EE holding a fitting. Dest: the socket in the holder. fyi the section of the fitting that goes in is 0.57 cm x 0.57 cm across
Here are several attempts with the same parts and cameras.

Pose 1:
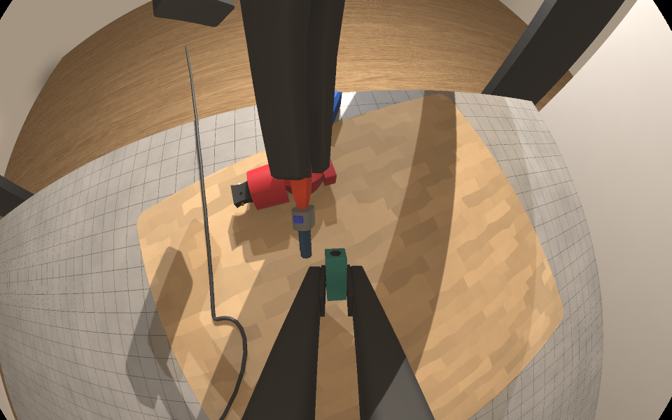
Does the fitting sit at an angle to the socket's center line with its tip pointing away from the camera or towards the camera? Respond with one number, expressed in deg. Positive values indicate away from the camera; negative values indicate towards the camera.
-2
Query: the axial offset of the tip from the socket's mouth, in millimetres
1.8

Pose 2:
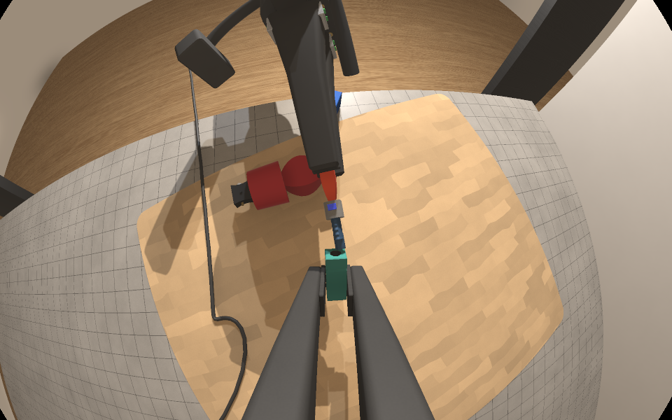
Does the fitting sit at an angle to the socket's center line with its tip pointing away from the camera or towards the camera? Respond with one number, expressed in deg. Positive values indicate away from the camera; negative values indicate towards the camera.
-26
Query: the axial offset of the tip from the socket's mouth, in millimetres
1.9
